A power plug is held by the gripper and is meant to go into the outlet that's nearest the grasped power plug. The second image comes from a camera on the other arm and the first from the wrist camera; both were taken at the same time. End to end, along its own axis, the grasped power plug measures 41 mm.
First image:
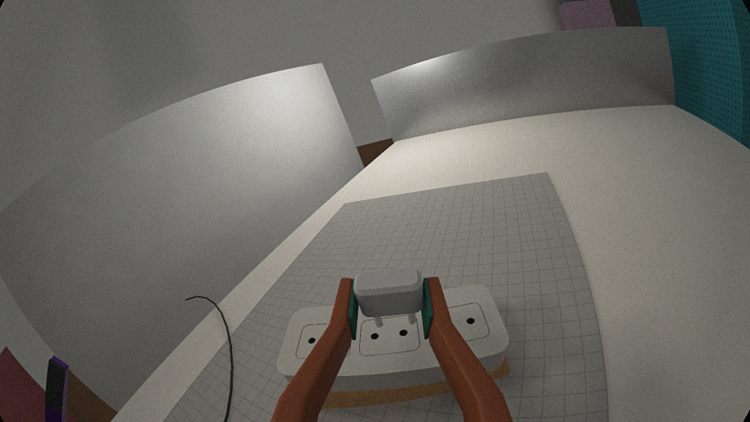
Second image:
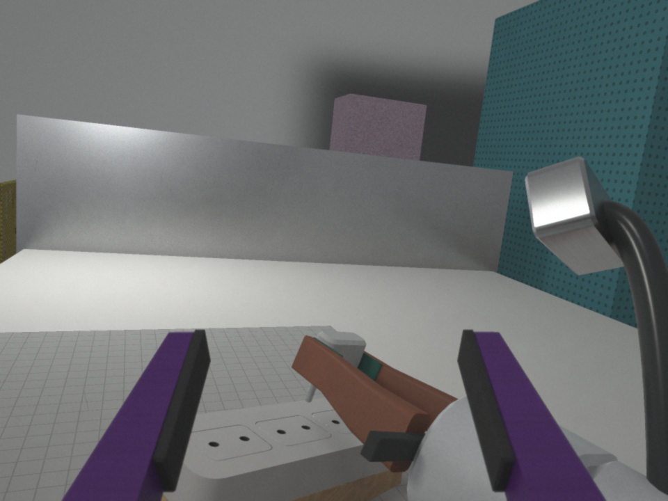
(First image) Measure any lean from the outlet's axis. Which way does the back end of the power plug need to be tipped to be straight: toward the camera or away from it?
The back end needs to be tipped away from the camera.
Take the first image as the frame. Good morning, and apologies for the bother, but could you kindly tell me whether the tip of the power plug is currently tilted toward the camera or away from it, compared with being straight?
Away
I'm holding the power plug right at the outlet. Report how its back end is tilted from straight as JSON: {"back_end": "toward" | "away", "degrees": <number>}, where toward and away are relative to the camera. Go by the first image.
{"back_end": "toward", "degrees": 9.1}
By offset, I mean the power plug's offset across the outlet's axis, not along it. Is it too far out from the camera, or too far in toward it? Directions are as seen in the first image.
Too far in toward the camera, 9.3 mm.
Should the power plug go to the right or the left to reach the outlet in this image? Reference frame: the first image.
The left
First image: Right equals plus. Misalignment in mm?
5.9 mm
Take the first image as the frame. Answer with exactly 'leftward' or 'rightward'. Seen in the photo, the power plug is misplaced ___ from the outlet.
rightward
